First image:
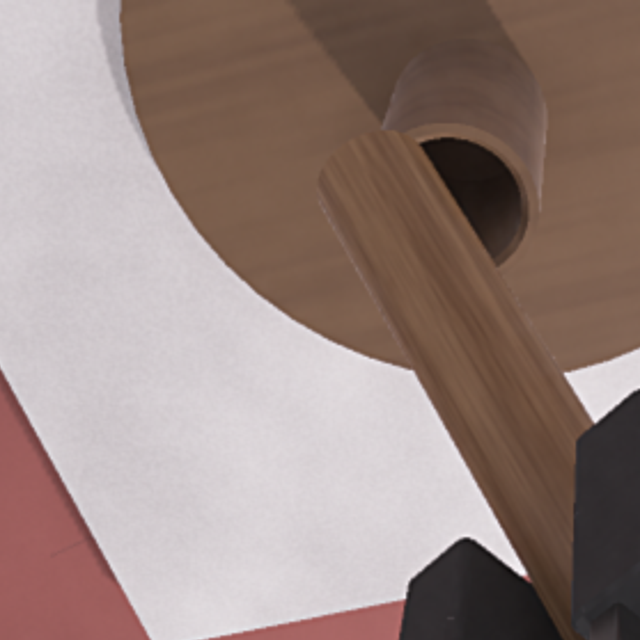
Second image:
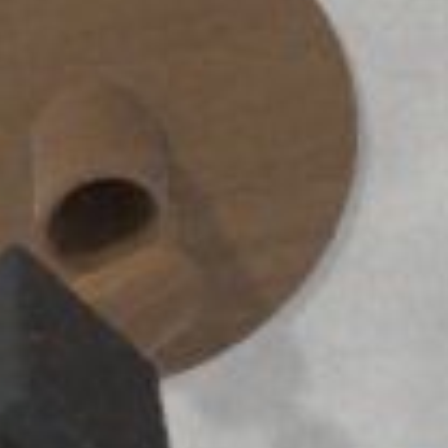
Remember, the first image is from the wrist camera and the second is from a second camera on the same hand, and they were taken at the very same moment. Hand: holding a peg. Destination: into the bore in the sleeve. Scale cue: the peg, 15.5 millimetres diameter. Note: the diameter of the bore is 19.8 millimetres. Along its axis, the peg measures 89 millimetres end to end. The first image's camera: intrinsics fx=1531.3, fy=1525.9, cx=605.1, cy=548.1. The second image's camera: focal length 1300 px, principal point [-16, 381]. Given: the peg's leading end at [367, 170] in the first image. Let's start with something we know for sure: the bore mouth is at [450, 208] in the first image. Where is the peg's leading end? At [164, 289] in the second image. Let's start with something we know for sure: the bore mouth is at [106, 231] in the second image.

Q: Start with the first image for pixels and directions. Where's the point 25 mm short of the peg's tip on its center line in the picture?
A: [441, 295]
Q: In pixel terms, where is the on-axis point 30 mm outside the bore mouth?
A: [431, 307]
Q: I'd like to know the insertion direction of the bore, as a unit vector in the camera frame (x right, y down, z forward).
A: [0.00, -0.59, 0.81]
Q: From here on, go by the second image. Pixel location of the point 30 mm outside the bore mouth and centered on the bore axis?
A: [121, 326]
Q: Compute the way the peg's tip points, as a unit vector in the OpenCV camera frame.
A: [0.45, -0.24, 0.86]
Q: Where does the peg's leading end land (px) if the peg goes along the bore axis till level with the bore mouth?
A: [160, 270]
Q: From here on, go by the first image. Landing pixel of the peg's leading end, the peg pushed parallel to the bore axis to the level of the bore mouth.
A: [373, 153]
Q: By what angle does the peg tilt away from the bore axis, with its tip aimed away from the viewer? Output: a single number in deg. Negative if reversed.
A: -10.9
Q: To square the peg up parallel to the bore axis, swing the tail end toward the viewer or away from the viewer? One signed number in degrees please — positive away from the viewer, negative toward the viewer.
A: -10.9
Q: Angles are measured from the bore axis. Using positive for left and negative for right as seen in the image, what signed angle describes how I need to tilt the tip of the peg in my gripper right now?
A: -31.3°
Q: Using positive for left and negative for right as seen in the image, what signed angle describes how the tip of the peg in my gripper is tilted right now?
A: 31.3°
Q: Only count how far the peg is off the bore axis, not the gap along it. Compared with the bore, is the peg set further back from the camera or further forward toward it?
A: Further forward
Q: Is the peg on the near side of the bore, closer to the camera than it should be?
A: Yes
